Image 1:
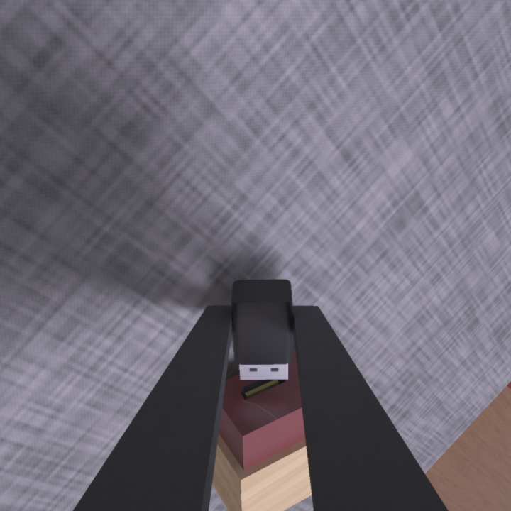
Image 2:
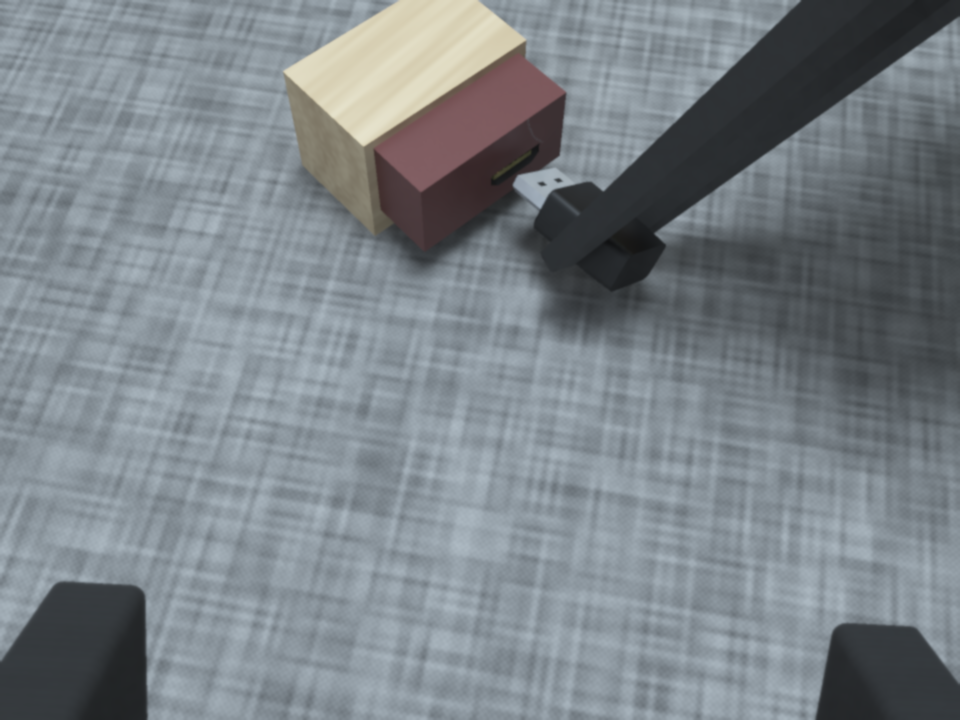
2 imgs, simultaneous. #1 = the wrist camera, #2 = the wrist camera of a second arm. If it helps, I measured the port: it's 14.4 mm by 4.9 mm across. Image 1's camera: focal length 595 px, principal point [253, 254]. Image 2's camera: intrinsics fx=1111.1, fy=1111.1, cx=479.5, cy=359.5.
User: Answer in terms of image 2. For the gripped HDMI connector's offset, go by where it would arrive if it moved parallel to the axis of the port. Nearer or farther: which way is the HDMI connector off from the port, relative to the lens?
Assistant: Nearer
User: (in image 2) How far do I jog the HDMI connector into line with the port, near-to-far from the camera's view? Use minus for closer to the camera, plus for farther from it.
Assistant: +1 mm
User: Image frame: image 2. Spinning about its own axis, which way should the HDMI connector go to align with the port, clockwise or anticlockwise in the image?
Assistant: It should go anticlockwise.
